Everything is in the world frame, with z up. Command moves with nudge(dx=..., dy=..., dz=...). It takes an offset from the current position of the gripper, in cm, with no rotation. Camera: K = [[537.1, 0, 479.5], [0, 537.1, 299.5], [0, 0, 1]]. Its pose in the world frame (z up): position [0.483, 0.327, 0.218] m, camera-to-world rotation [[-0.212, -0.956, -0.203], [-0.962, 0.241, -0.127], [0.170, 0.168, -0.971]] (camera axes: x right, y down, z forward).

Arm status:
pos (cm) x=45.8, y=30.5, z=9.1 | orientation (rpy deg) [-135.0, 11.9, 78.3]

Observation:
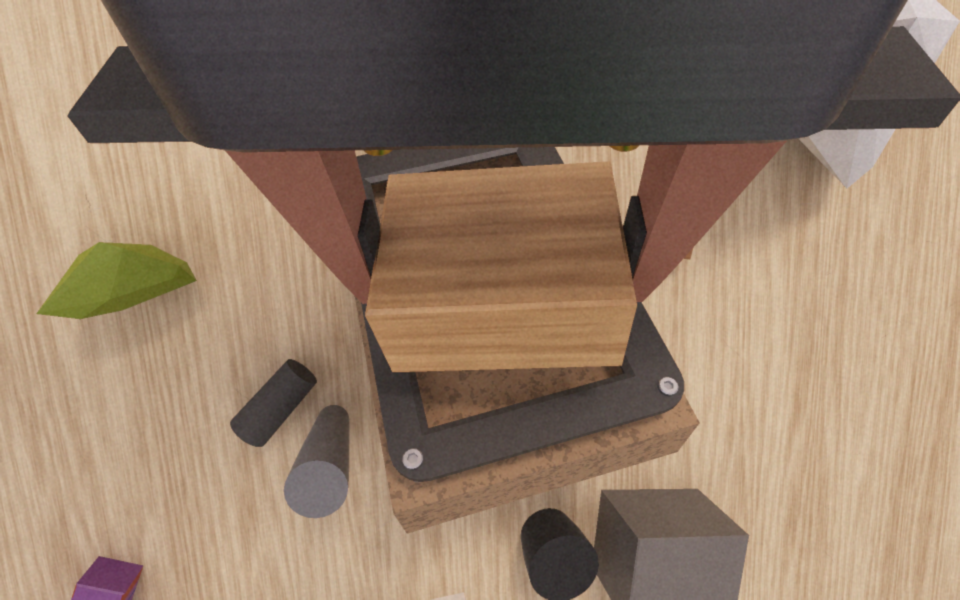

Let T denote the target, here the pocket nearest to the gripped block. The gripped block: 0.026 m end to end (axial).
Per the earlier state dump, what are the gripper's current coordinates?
x=45.8, y=30.5, z=9.1
